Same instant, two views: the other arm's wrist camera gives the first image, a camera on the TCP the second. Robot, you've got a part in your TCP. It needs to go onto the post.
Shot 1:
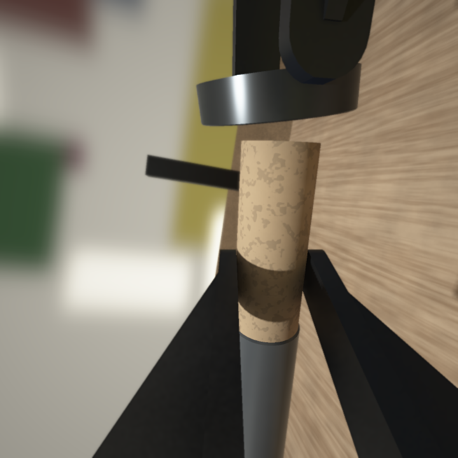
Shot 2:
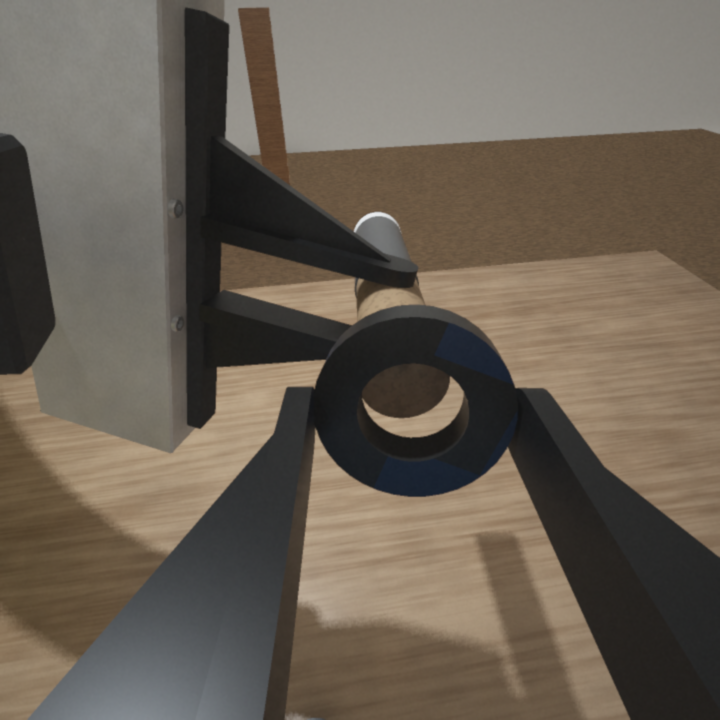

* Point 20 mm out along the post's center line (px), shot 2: (415,445)
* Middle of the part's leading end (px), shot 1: (275,116)
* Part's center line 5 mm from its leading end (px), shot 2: (412,405)
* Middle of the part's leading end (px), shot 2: (412,393)
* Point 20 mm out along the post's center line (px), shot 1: (287,54)
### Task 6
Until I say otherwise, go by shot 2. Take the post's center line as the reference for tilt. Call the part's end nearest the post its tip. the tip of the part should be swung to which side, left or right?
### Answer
left
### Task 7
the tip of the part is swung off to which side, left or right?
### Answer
right
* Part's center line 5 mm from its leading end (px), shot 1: (274,94)
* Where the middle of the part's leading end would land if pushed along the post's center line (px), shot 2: (408,376)
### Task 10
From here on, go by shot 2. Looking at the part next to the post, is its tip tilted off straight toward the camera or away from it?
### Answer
Its tip is tilted off away from the camera.
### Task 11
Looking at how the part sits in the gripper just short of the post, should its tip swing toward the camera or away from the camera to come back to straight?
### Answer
Its tip should swing 11° toward the camera.
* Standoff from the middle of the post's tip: 6 mm
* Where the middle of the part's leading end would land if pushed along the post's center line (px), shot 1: (273,142)
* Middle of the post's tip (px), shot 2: (404,382)
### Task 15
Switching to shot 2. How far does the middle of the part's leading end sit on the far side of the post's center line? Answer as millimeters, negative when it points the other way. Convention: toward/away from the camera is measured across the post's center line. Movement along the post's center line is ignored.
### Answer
-1
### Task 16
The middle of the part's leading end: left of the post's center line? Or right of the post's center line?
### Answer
Right
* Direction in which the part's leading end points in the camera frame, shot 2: [0.11, -0.37, 0.92]
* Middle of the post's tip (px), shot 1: (280,142)
